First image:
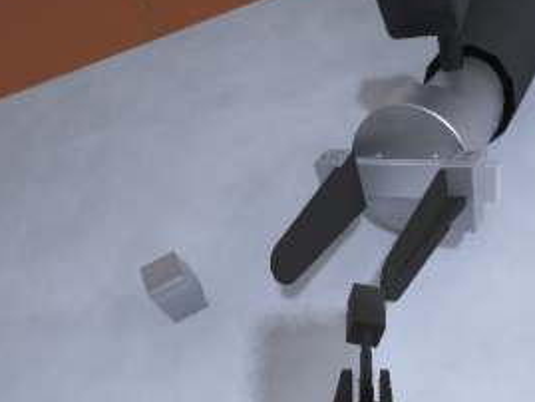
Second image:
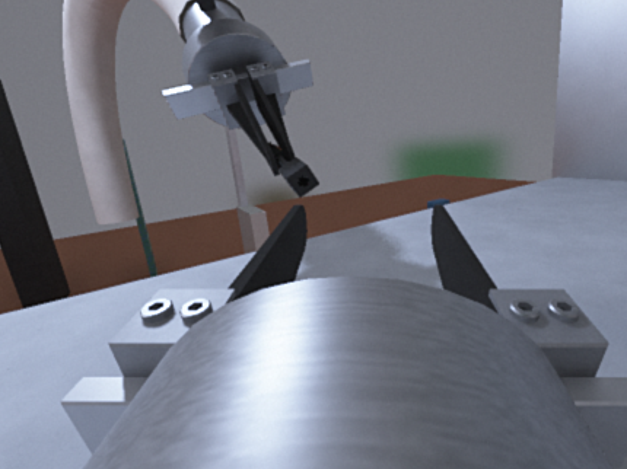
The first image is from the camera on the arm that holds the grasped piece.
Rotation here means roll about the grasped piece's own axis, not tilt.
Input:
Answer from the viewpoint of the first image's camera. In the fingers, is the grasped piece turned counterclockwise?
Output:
no

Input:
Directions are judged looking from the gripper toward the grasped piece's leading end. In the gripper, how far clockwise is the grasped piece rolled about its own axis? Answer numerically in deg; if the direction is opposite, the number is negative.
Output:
16

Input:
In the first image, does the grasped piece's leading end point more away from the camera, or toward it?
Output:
away

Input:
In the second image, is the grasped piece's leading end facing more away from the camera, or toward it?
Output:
toward

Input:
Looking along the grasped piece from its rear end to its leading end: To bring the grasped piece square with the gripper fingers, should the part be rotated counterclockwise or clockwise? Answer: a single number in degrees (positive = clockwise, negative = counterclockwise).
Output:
-16
